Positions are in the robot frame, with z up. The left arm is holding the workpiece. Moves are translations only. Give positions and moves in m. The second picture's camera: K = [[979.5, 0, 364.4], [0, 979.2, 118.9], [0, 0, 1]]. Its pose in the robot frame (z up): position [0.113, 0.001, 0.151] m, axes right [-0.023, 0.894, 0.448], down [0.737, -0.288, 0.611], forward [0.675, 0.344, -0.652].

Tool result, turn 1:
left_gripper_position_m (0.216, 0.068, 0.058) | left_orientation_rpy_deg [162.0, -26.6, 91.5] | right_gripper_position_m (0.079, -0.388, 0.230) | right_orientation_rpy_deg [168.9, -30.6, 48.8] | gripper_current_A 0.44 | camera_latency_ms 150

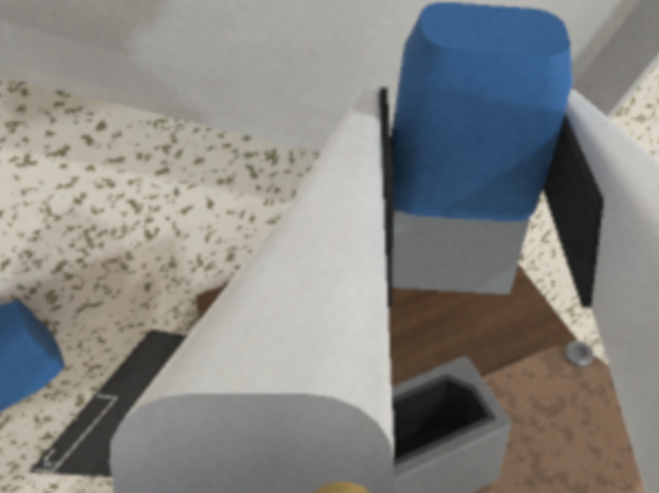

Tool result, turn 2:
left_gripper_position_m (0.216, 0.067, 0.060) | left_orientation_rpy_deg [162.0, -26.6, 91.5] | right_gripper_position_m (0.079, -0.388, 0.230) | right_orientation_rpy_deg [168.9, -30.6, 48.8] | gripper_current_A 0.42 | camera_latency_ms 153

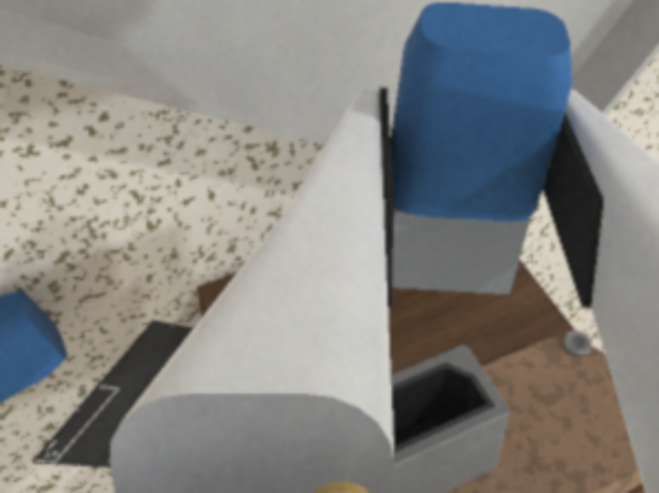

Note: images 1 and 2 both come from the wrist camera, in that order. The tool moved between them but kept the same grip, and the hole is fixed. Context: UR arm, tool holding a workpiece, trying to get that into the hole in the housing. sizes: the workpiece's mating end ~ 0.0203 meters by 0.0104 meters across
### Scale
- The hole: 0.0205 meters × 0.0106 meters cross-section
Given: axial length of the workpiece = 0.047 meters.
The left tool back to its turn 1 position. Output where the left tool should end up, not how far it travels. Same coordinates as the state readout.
(0.216, 0.068, 0.058)
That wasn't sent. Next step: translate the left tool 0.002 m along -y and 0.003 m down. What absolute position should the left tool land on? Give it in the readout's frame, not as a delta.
(0.216, 0.065, 0.057)
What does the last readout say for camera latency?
153 ms
